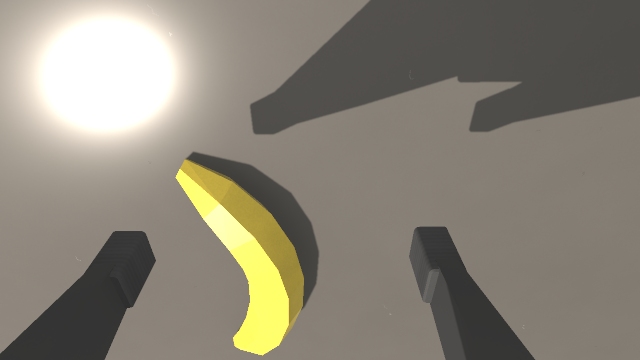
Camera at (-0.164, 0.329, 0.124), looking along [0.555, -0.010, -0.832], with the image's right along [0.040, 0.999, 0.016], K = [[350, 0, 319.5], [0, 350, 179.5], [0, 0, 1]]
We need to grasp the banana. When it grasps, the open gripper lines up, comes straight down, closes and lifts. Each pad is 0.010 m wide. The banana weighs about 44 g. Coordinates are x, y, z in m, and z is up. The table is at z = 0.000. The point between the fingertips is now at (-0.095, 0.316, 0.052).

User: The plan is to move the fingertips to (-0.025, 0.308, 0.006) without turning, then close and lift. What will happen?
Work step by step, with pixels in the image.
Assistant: Open fingertips: (212, 283) and (358, 280)
Their height above the table: 0.006 m
Way in: clear.
The fingers overlap it by 0.017 m from their tips.
Width at the pads: 0.025 m
Once gripped, the pads press on it head-on.
Weight: about 44 g
Center of mass: (261, 279), 0.010 m horizontally from the middle of where it's gripped
The pads can hold that.
Answer: It's held firmly, and lifts cleanly.

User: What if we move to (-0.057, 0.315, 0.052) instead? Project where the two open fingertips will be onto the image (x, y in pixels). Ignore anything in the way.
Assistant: (182, 327) and (396, 323)

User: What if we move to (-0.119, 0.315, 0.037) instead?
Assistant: (139, 143) and (402, 140)

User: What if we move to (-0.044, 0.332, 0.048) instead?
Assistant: (240, 336) and (436, 333)

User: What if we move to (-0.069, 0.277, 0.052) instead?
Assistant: (54, 308) and (281, 304)

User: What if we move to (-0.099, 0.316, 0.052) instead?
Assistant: (146, 233) and (412, 230)

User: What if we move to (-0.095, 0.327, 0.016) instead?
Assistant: (217, 175) and (417, 173)
